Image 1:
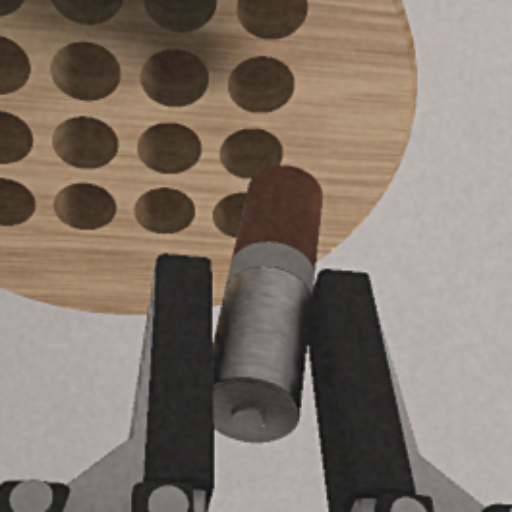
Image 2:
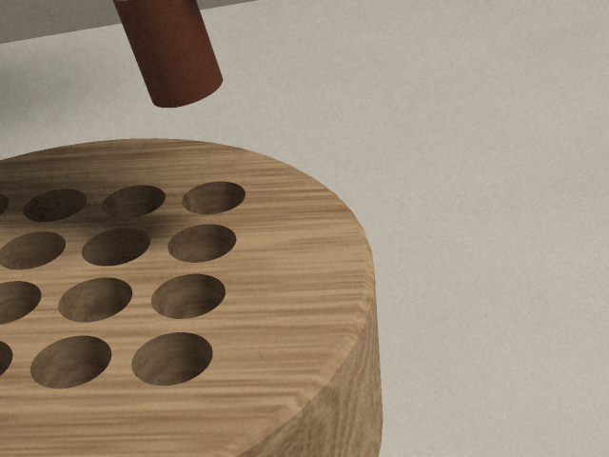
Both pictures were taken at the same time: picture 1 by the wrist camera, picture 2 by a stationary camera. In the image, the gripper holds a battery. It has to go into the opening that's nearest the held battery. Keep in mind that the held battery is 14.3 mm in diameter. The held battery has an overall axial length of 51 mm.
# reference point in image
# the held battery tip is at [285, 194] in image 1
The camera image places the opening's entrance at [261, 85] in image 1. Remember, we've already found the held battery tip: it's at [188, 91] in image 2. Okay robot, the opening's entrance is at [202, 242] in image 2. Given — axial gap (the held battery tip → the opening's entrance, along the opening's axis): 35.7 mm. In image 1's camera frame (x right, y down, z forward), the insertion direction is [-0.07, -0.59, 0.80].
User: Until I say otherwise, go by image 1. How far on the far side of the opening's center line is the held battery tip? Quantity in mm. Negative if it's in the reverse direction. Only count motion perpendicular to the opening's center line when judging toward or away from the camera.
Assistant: +1.8
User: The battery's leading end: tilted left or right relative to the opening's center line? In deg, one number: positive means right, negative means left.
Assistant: +10
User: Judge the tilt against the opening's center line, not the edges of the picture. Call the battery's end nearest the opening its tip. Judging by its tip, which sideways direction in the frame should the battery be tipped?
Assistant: Left
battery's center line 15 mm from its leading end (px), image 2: [161, 19]
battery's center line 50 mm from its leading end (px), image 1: [249, 413]
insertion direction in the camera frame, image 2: [0.09, 0.84, 0.54]
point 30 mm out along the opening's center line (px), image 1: [269, 169]
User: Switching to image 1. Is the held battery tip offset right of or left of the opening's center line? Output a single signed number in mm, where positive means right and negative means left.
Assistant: +2.4
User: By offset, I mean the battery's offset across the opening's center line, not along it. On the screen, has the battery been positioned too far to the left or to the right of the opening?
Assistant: It has been positioned too far to the right.
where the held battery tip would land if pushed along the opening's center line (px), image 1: [272, 91]
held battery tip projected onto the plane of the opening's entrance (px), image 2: [213, 245]
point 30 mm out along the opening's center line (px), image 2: [180, 116]
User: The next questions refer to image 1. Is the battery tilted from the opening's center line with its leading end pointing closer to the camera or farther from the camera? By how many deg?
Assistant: farther, 3°
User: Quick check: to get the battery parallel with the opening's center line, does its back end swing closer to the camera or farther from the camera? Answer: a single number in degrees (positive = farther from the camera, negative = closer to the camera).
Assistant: +3
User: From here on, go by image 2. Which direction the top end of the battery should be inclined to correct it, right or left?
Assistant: It should be inclined to the right.
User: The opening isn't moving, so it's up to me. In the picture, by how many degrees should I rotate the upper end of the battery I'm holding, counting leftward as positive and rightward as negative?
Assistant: -10°
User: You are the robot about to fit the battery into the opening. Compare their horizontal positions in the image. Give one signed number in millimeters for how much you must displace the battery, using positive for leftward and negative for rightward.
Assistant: +2.4 mm
